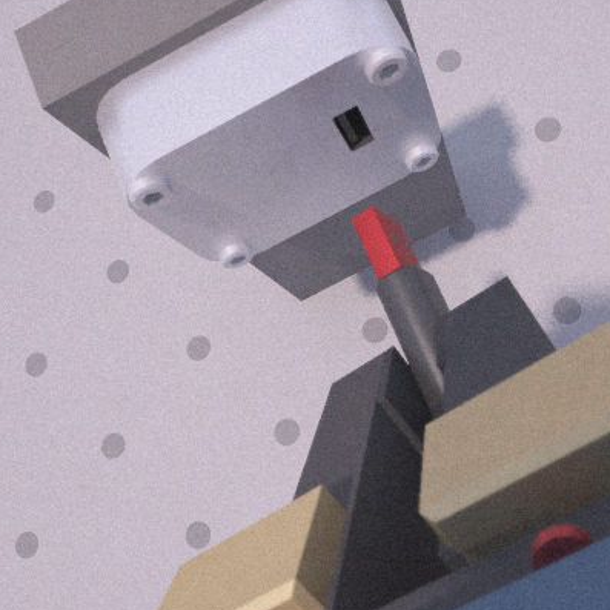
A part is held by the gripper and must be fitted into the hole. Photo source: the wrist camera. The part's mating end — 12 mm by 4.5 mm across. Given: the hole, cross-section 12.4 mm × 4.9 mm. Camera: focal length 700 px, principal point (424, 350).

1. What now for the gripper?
Roll the part 12° clockwise, as seen from its rear end. Shift the part 4 mm right and 2 mm toward the camera. Then push it straight in.
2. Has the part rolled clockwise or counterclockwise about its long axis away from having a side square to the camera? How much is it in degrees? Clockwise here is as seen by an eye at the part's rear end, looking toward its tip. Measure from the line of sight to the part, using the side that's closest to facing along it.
Counterclockwise, 16°
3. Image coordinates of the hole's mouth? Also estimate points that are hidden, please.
(354, 129)
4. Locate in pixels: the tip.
(376, 220)
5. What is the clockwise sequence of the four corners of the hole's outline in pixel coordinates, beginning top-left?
(331, 118), (357, 105), (374, 140), (351, 152)
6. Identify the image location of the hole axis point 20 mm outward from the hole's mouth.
(400, 223)
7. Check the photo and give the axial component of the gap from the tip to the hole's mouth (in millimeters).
16 mm
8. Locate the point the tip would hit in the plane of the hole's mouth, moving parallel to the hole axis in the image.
(339, 145)
